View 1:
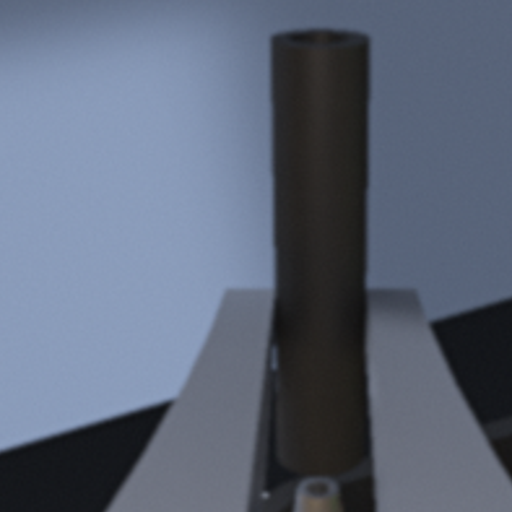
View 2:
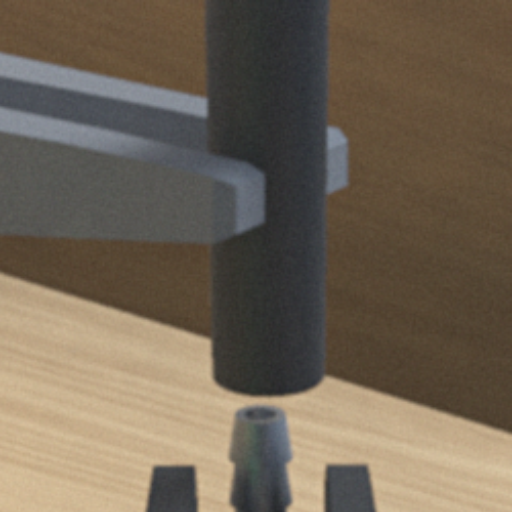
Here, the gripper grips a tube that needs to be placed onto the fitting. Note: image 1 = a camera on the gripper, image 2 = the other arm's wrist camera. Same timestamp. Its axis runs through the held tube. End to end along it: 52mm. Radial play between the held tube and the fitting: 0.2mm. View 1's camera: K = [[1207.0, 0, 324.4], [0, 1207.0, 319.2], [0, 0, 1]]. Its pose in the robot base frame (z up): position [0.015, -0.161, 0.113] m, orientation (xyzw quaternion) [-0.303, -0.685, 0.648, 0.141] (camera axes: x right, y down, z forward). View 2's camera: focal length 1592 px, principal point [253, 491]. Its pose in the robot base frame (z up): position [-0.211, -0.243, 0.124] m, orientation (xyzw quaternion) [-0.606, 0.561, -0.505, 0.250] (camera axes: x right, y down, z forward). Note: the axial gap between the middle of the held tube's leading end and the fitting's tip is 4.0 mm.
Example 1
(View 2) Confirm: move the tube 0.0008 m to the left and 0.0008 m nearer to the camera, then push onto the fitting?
Not yet. That move goes the wrong way. Move the tube 0.0008 m to the left and 0.0008 m further from the camera. Then guide it straight on.
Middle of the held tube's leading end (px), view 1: [320, 455]
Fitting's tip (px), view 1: [318, 488]
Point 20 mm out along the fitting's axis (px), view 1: [318, 343]
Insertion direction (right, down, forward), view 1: [0.00, 0.92, 0.40]
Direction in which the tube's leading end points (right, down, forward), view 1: [0.00, 0.92, 0.40]
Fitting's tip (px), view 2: [260, 413]
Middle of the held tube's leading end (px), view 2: [268, 378]
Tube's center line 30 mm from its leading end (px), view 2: [267, 60]
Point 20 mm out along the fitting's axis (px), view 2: [259, 212]
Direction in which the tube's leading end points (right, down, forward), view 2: [0.01, 0.91, 0.41]
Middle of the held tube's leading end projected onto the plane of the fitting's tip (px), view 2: [268, 417]
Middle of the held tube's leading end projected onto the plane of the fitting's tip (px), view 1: [320, 483]
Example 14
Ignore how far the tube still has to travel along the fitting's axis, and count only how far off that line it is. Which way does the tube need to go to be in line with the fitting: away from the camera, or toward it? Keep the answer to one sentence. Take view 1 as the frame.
It needs to go toward the camera.
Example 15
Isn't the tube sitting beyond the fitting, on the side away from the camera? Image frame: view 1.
Yes
